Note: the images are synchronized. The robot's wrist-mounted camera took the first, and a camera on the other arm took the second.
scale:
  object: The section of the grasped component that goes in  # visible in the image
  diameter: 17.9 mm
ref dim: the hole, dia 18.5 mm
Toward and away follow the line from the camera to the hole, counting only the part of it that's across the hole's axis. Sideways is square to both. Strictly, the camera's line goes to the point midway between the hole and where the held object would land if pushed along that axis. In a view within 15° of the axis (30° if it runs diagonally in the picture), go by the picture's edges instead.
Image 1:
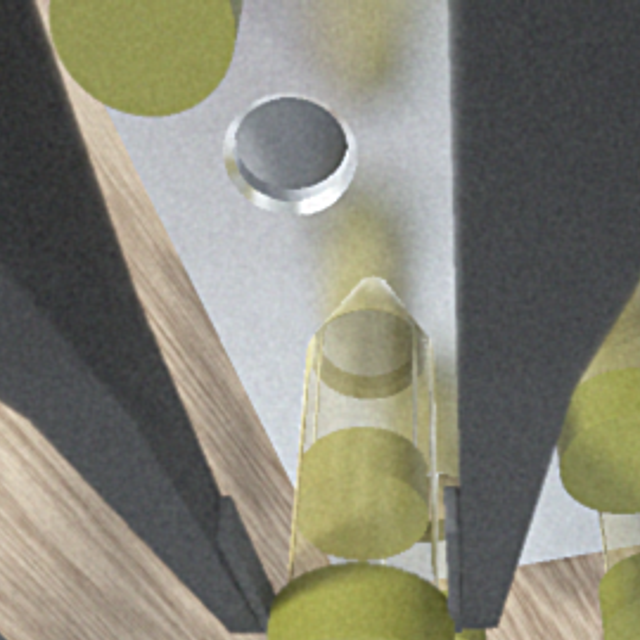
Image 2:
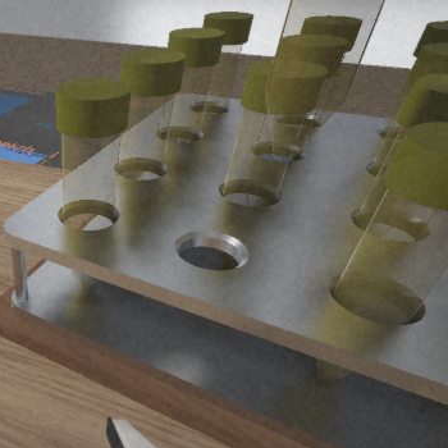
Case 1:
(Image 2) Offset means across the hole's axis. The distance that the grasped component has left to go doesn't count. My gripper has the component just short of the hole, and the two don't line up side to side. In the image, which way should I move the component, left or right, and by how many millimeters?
Left, 11.2 mm

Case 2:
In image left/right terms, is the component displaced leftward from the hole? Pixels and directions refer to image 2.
No

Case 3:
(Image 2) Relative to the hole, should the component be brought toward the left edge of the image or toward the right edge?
It should be brought toward the left edge.

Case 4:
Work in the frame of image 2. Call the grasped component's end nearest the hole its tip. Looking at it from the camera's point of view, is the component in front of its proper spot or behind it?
behind

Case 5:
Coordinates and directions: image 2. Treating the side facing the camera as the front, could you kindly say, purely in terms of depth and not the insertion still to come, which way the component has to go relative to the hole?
Toward the front
